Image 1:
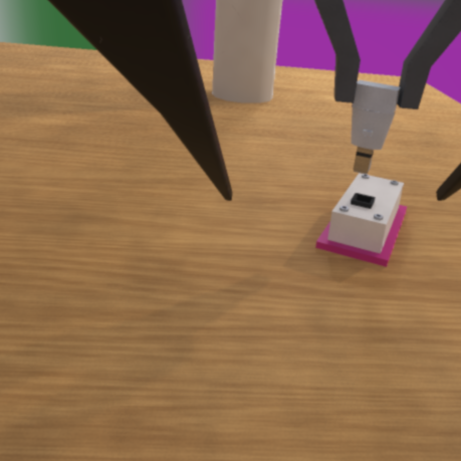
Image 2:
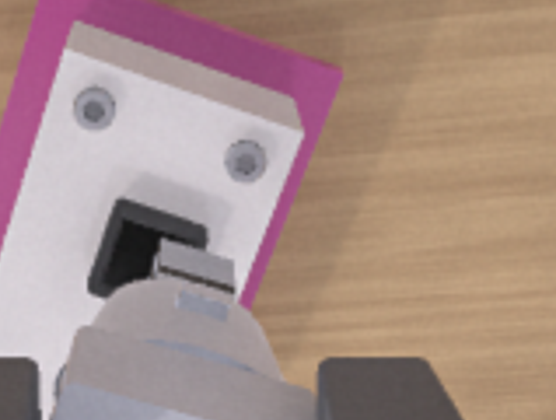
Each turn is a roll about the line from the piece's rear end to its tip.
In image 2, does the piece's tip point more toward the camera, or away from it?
away
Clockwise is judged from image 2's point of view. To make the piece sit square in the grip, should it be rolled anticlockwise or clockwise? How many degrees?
anticlockwise, 17°
